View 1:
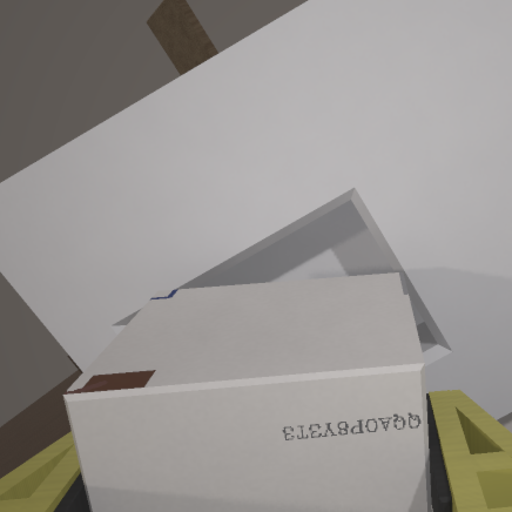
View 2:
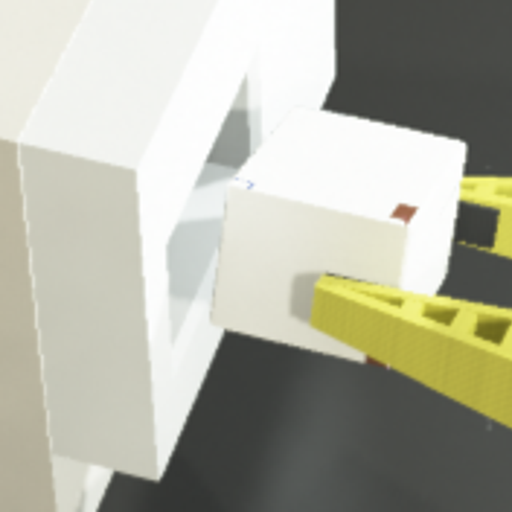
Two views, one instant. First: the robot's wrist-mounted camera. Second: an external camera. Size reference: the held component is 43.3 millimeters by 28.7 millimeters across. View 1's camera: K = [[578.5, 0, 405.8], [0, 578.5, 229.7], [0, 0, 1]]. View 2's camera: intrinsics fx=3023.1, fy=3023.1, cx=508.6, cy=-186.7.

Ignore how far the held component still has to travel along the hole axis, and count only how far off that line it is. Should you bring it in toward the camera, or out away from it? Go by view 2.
In toward the camera
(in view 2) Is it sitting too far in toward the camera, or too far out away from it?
Too far out away from it
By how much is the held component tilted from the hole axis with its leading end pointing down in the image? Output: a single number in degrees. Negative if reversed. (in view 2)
0
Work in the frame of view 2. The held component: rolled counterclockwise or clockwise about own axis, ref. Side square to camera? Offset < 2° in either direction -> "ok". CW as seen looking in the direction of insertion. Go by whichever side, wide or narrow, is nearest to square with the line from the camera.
Counterclockwise
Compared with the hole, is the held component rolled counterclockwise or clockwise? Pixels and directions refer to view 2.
Clockwise
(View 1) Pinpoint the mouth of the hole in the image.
(286, 339)
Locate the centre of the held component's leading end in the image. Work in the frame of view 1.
(291, 352)
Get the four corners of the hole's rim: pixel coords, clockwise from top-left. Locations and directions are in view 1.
(125, 329), (350, 201), (439, 348), (229, 462)
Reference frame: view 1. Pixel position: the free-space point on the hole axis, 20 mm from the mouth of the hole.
(272, 393)
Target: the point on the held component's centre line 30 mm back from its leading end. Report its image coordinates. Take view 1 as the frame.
(267, 455)
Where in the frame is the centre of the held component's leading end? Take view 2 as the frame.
(251, 211)
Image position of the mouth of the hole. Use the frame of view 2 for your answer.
(217, 207)
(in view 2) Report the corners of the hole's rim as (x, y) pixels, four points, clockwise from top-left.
(256, 54), (260, 174), (176, 364), (169, 244)
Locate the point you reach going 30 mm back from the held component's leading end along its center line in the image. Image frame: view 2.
(402, 246)
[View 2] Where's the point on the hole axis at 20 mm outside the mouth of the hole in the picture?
(316, 231)
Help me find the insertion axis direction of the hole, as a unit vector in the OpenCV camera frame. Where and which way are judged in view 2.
[-0.96, -0.20, 0.17]
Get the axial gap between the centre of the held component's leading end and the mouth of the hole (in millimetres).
6.5 mm
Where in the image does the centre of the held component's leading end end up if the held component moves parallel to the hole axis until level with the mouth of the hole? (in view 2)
(219, 203)
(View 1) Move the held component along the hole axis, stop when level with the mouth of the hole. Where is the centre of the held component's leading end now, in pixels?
(294, 337)
